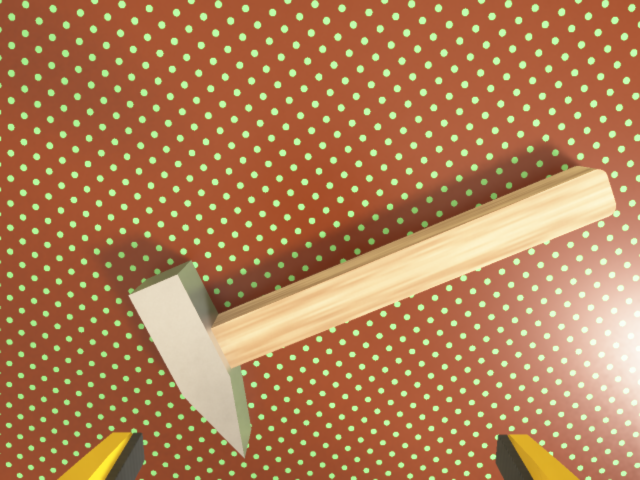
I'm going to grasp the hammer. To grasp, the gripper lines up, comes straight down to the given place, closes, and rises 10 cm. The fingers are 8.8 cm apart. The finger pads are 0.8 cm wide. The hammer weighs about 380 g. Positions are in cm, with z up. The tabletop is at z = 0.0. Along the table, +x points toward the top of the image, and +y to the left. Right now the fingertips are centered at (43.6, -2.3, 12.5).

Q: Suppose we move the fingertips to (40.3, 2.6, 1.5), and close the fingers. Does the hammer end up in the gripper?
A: Yes

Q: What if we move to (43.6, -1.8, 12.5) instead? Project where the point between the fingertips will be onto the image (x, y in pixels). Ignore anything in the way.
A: (299, 447)
